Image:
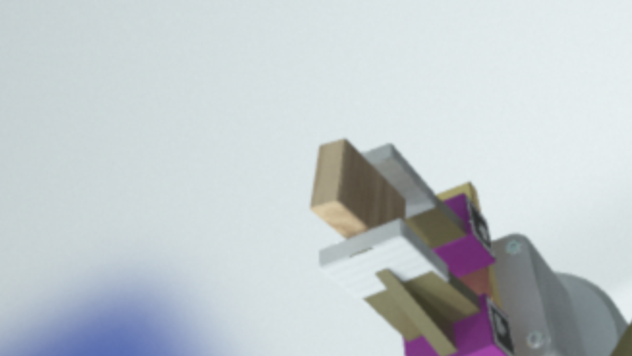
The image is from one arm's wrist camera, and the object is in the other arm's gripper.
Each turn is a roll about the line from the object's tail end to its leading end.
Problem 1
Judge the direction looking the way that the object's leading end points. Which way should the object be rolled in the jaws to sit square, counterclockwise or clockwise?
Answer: Clockwise
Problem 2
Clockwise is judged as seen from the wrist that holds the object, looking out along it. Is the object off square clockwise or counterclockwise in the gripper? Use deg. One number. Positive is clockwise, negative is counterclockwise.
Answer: -8
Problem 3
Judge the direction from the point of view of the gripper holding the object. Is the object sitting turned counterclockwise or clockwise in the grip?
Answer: Counterclockwise
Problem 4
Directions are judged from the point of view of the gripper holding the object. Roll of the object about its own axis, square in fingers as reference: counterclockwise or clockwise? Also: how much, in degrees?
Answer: Counterclockwise, 8°
